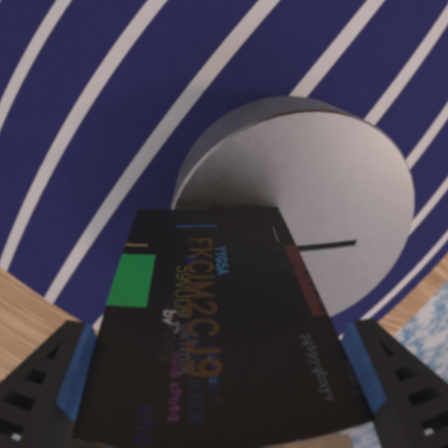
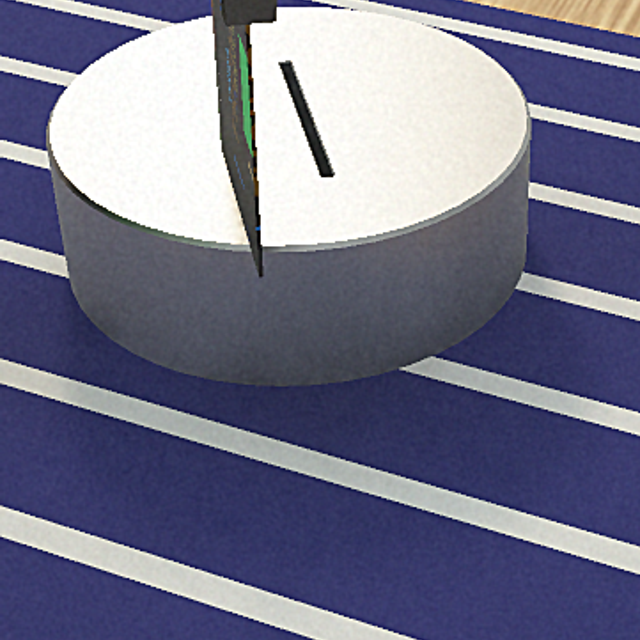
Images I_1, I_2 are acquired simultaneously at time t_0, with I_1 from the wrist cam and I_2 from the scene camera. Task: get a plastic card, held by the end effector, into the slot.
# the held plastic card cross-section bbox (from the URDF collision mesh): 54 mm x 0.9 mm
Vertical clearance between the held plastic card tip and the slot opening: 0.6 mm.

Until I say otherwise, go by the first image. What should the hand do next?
Move the plastic card 30.4 mm right and 30.4 mm farther from the camera. Then push it straight in.
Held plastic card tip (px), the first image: (208, 209)
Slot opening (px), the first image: (297, 248)
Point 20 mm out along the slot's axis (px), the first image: (311, 278)
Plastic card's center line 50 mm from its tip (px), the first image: (214, 309)
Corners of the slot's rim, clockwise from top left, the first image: (232, 250), (356, 240), (355, 245), (232, 255)
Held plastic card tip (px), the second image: (240, 209)
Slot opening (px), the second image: (305, 115)
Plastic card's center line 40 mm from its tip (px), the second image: (230, 41)
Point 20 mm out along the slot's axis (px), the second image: (300, 40)
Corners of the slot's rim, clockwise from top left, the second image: (279, 62), (290, 61), (334, 175), (322, 177)
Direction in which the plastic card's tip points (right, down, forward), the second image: [-0.06, 0.81, 0.58]
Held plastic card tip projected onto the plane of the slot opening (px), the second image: (241, 211)
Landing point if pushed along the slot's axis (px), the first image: (208, 209)
